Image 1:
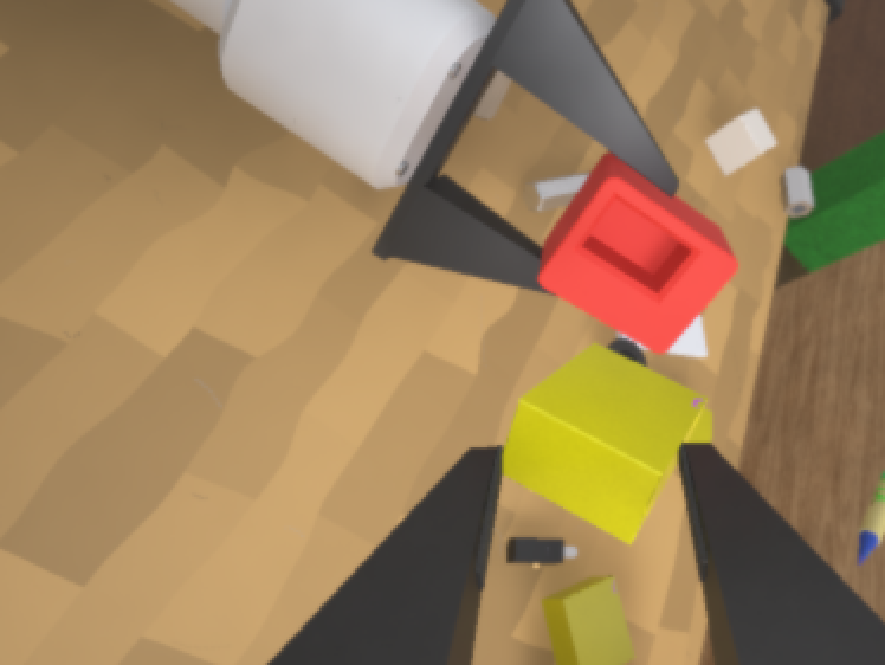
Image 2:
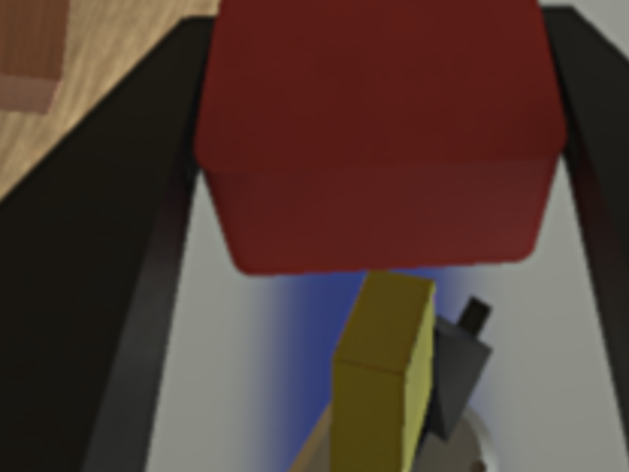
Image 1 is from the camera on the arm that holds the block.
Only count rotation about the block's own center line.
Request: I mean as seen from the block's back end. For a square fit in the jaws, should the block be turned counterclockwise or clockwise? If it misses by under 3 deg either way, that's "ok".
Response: Counterclockwise
